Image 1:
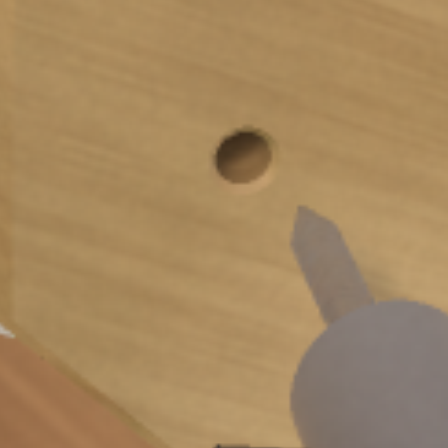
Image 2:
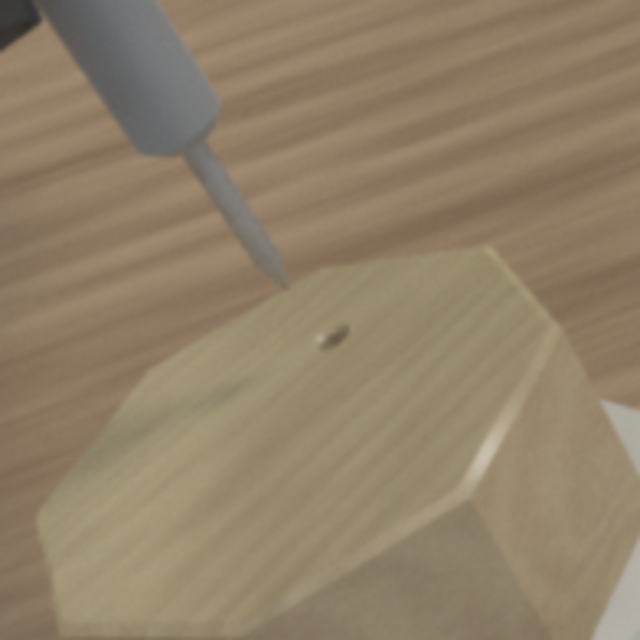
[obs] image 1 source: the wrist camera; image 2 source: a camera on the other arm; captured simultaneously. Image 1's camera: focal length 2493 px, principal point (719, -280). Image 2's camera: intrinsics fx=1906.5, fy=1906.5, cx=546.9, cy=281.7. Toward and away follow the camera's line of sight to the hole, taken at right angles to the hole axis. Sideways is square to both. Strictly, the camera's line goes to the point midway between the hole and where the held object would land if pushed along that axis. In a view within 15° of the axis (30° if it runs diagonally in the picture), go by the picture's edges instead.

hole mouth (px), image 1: (244, 161)
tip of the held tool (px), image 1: (300, 208)
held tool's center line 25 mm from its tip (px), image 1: (386, 390)
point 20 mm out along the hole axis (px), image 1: (291, 285)
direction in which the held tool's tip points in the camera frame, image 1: [-0.35, -0.25, 0.90]
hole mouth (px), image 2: (330, 338)
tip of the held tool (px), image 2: (287, 289)
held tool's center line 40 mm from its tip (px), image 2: (103, 13)
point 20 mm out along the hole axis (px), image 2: (252, 208)
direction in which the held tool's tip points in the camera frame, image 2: [0.43, 0.75, 0.50]
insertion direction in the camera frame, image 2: [0.41, 0.78, 0.48]
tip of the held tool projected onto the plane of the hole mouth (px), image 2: (324, 350)
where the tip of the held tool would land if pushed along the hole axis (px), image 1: (277, 153)
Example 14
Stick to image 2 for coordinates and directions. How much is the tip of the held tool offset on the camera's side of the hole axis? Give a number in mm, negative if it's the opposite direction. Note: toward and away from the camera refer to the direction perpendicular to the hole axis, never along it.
+1.9
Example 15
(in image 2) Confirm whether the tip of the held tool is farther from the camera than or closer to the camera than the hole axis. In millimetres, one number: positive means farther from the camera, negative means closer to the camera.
-1.9
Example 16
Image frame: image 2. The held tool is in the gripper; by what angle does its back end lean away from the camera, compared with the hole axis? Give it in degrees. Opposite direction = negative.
-1
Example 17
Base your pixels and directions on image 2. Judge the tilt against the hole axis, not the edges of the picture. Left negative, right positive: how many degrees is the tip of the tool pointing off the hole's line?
2°
